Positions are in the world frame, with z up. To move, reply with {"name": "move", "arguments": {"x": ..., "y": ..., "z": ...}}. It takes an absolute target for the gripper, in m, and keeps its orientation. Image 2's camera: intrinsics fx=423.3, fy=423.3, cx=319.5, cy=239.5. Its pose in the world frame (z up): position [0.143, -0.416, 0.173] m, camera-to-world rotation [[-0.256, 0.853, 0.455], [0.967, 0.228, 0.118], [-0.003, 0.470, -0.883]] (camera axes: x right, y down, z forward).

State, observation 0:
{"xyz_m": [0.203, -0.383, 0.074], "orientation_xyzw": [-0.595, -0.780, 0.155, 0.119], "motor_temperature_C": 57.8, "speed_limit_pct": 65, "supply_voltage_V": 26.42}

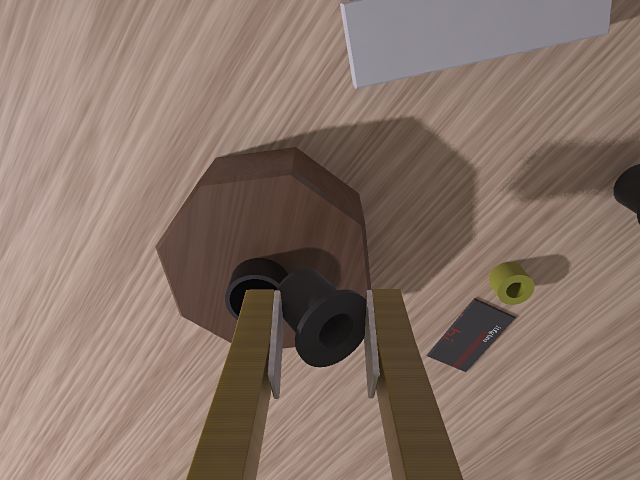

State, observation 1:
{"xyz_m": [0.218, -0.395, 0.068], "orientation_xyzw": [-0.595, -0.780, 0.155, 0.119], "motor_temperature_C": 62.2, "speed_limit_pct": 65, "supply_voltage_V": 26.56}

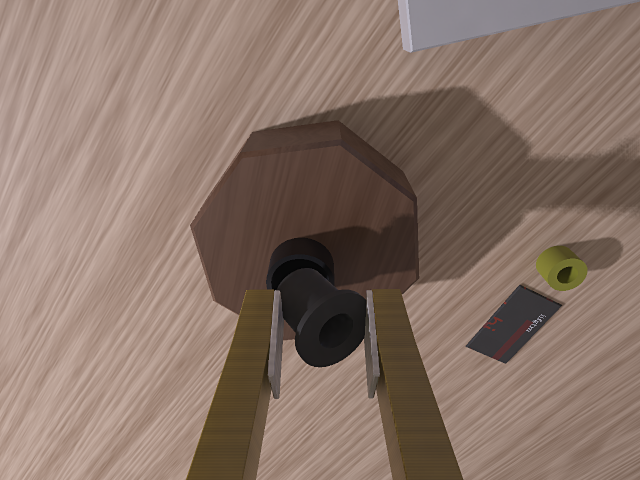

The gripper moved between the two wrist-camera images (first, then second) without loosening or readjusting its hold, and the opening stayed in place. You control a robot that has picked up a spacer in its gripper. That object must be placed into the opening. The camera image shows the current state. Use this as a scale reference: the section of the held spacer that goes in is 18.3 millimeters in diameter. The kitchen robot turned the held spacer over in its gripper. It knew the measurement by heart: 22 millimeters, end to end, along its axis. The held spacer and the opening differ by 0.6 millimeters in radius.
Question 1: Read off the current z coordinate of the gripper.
0.068 m

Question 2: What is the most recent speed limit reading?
65%

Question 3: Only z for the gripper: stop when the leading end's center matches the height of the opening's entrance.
{"name": "move", "arguments": {"x": 0.218, "y": -0.395, "z": 0.063}}
